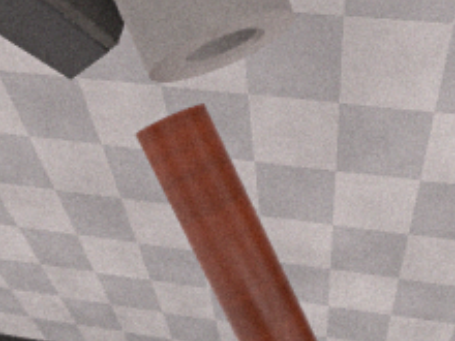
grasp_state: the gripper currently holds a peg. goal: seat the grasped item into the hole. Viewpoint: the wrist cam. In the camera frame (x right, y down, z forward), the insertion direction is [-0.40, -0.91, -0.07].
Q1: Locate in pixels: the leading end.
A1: (170, 119)

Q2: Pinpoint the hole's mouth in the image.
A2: (223, 48)

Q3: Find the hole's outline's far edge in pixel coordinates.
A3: (224, 58)

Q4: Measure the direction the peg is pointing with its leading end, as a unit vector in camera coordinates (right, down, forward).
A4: [-0.42, -0.90, -0.13]

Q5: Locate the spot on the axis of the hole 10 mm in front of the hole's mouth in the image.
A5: (253, 117)

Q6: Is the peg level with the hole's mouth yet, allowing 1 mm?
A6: no

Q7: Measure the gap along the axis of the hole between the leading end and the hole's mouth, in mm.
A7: 5.9 mm

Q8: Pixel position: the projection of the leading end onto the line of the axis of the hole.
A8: (241, 89)

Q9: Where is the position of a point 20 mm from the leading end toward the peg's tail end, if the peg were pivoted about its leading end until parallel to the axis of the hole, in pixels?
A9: (231, 255)

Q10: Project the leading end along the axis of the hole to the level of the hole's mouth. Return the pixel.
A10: (152, 79)

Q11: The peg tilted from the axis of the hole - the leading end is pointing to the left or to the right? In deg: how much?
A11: left, 2°

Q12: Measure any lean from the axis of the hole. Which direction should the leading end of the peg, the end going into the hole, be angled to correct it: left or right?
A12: right

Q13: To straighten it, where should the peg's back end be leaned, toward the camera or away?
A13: It should be leaned toward the camera.

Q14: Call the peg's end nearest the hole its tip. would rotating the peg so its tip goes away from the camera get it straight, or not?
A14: yes
